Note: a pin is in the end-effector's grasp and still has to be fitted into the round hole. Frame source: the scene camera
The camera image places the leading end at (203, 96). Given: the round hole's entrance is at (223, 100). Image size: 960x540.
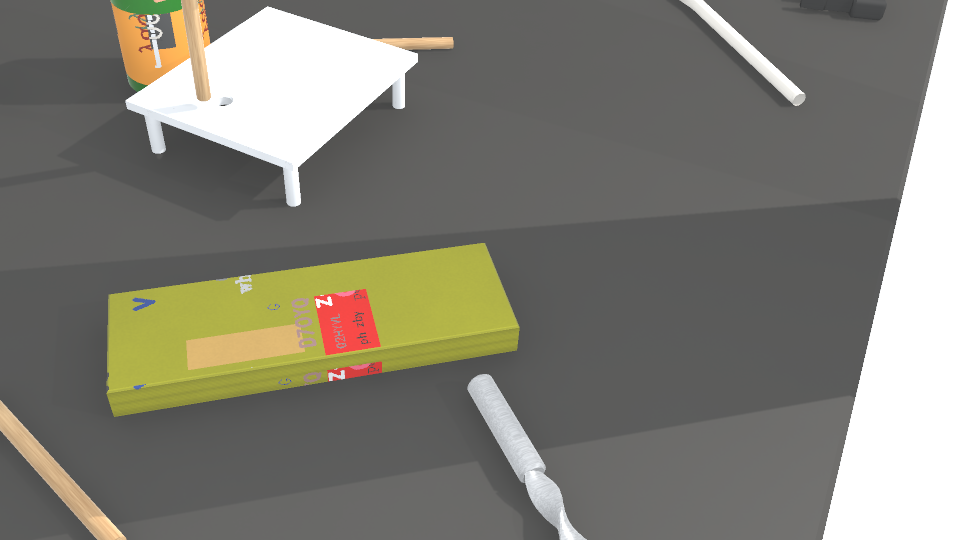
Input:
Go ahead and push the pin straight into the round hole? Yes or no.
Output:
No. Swing the pin's rear end 15.8 degrees farther from the camera, pivoting on its leading end. Move the pin 0.006 m right and 0.003 m farther from the camera. Then push it straight in.
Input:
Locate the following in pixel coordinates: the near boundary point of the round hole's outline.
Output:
(223, 105)
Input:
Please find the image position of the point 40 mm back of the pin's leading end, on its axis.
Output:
(190, 10)
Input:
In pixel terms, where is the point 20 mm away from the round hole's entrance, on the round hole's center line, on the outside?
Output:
(215, 50)
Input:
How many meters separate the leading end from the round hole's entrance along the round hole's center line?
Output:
0.004 m
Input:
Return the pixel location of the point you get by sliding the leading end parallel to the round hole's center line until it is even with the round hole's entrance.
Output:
(205, 106)
